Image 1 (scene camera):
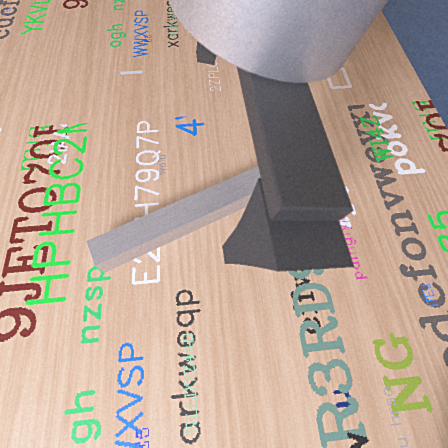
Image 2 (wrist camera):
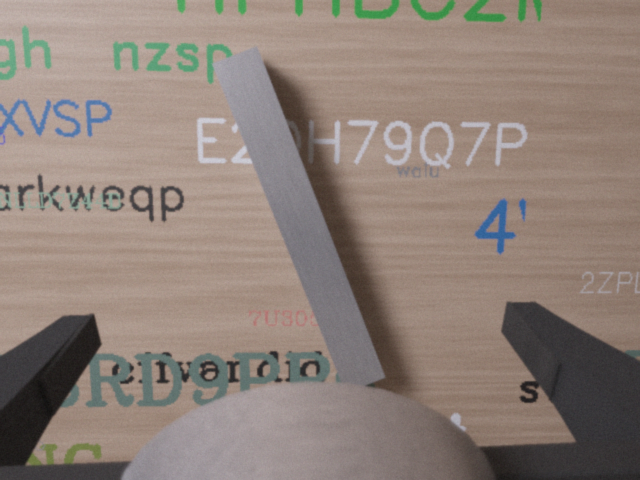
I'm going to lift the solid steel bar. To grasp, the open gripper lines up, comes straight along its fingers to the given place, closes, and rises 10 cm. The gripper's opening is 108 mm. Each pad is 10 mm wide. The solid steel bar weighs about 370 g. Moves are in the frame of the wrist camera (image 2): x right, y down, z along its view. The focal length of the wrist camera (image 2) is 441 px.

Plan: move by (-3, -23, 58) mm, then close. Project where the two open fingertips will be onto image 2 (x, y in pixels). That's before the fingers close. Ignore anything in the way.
(164, 241) and (435, 235)

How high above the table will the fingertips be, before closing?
23 mm

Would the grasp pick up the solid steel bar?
No.
